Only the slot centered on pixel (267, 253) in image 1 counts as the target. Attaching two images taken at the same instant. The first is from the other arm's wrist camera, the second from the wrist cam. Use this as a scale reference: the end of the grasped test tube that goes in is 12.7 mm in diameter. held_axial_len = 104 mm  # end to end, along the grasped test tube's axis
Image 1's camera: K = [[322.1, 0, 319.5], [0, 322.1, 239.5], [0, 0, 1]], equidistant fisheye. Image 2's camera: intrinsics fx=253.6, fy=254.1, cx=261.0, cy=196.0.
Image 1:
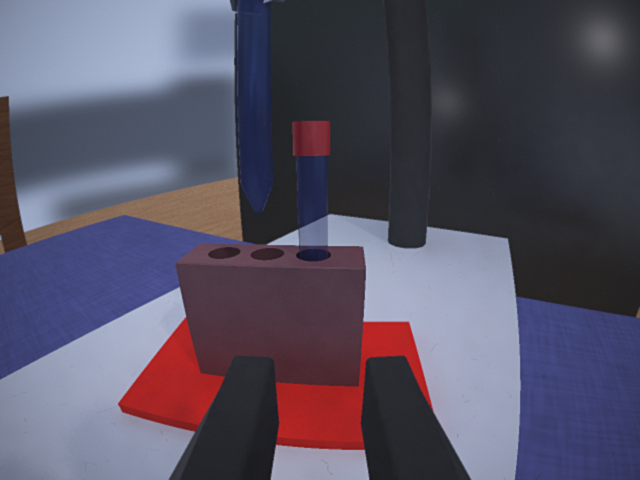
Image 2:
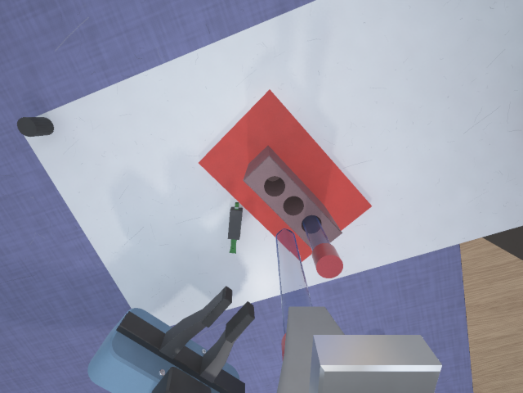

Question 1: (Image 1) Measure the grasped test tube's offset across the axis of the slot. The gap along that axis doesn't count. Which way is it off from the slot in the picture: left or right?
Left

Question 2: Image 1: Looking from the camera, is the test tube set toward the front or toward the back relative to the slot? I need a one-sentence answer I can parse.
It is set toward the front.

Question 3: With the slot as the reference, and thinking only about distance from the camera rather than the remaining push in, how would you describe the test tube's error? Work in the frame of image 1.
Closer to the camera than the target

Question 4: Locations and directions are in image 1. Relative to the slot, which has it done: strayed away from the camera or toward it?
toward
